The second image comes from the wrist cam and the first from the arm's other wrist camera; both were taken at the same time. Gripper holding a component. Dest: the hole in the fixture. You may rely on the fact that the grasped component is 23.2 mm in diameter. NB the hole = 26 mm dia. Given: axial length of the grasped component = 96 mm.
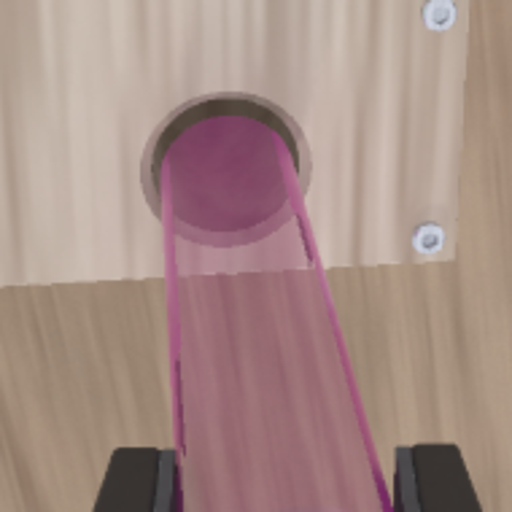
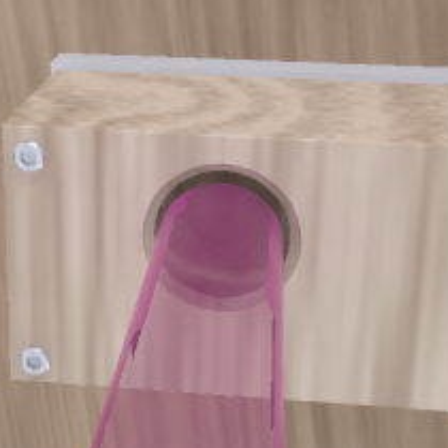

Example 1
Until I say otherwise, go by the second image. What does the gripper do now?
It's lined up and straight, so push it straight in.
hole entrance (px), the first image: (226, 171)
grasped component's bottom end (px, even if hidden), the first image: (227, 174)
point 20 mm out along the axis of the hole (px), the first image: (236, 226)
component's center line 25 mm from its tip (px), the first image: (239, 246)
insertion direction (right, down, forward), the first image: [-0.11, -0.35, 0.93]
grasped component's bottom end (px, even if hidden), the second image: (220, 239)
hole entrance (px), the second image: (221, 239)
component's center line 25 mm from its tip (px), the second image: (211, 299)
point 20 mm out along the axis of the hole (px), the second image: (214, 285)
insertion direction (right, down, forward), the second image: [0.11, -0.28, 0.95]
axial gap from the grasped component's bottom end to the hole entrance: 0.7 mm
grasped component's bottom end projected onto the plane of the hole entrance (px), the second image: (221, 238)
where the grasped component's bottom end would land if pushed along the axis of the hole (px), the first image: (226, 172)
